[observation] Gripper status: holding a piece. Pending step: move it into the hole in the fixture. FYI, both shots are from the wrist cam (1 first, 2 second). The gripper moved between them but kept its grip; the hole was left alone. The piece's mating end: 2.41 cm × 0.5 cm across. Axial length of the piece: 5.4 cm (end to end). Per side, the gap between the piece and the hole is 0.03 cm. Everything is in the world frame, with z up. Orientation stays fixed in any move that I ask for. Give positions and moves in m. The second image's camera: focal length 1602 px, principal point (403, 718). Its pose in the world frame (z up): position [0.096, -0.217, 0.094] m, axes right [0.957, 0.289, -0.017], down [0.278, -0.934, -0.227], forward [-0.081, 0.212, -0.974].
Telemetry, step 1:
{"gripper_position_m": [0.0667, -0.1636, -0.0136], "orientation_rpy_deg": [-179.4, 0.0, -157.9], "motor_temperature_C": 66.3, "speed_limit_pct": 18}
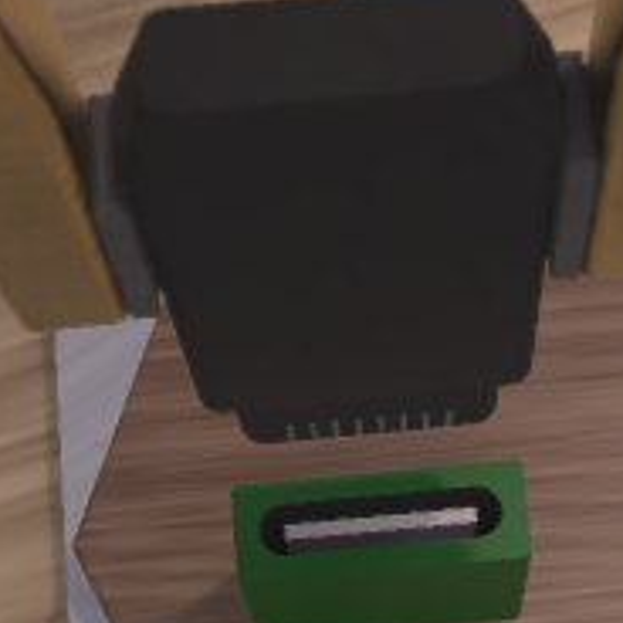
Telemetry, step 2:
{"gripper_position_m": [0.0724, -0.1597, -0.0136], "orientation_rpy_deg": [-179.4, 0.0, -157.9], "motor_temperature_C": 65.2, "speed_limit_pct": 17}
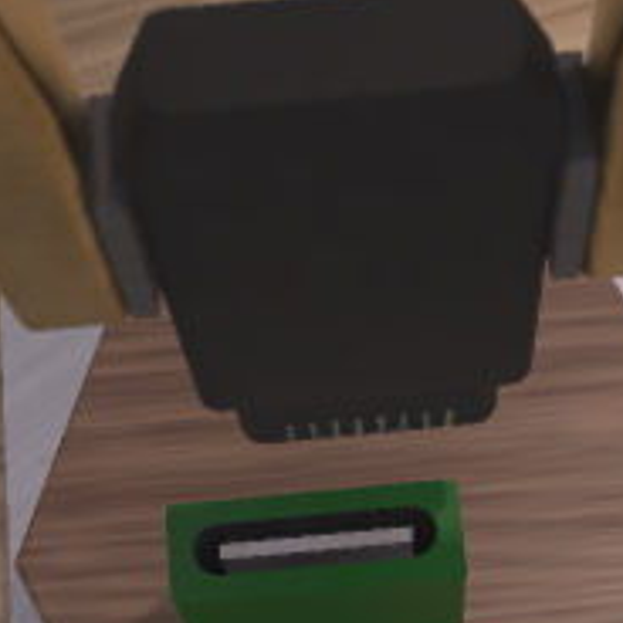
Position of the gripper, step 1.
[0.0667, -0.1636, -0.0136]
